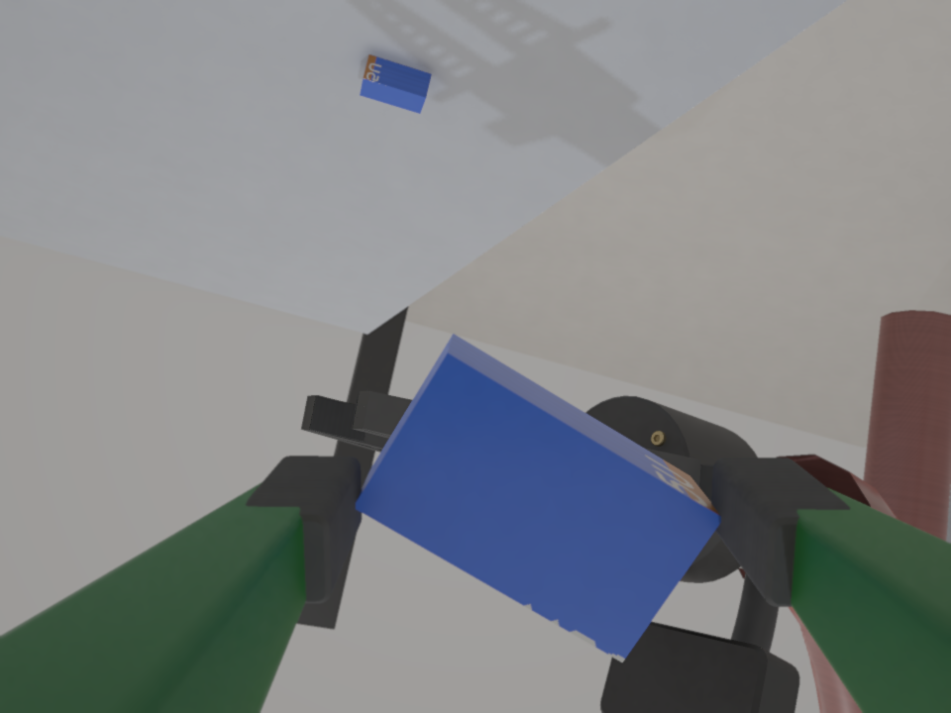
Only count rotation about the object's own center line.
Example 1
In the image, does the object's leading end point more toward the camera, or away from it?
away
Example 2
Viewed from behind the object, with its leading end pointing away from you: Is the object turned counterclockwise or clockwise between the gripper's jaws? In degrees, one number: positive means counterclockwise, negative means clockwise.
-31.3
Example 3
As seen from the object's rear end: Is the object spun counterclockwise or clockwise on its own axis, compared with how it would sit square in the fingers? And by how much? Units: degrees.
clockwise, 31.3°
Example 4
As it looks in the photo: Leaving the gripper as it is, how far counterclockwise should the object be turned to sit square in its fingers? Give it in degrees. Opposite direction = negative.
+31.3
